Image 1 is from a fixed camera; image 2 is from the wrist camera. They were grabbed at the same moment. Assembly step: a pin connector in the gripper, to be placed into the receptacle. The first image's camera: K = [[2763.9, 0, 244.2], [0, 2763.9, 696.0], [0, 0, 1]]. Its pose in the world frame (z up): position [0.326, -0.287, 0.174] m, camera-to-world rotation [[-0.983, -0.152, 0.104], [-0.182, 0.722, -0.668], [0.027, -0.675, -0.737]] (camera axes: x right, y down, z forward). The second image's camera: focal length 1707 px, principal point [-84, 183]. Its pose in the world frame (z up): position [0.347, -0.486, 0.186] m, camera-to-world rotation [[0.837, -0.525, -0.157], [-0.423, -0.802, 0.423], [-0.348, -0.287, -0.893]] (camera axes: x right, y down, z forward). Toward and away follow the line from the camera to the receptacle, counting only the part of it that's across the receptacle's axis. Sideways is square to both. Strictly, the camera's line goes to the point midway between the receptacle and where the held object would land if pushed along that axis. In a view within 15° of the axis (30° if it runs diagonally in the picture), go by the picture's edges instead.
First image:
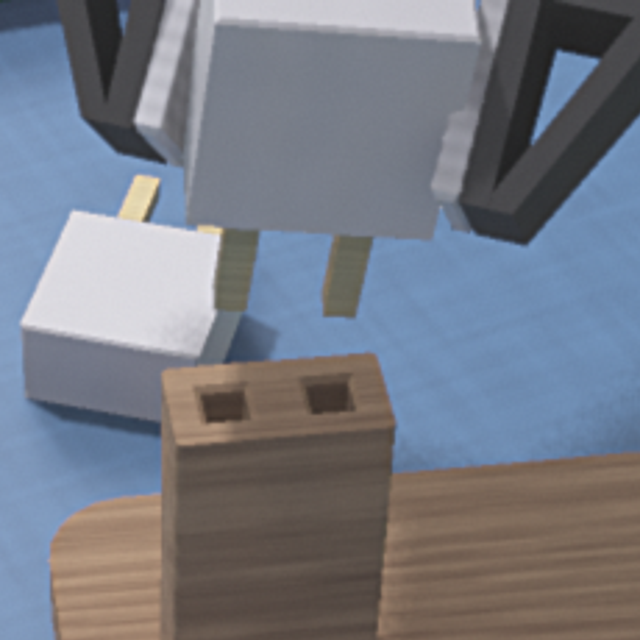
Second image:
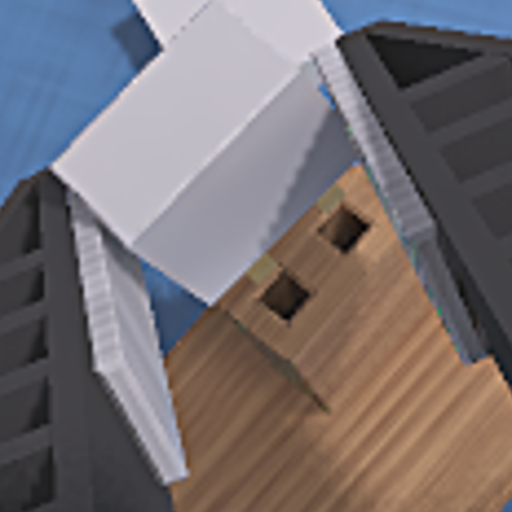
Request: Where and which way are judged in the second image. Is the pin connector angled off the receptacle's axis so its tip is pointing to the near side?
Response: yes

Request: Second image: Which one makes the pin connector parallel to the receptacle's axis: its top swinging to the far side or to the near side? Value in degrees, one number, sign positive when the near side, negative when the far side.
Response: 5

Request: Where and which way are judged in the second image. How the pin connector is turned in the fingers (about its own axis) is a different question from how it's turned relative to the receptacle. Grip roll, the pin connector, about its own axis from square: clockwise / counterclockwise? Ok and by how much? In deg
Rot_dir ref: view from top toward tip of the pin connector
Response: counterclockwise, 21°

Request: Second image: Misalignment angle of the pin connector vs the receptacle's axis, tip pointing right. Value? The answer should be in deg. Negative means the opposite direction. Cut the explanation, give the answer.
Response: 7

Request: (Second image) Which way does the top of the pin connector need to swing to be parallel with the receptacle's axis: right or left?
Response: right
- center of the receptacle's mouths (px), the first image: [278, 398]
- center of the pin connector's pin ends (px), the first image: [283, 302]
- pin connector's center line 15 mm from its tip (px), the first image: [313, 147]
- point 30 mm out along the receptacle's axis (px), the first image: [294, 59]
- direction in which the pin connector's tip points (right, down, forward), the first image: [-0.12, 0.59, 0.80]
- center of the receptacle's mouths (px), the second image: [312, 261]
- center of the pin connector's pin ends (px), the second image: [293, 231]
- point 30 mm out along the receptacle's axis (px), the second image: [255, 161]
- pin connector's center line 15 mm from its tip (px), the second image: [235, 178]
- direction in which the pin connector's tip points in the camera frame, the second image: [0.48, 0.29, 0.83]
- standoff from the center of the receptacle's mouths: 9.5 mm
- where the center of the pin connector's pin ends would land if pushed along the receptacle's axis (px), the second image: [309, 258]
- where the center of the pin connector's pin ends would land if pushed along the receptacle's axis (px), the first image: [279, 401]
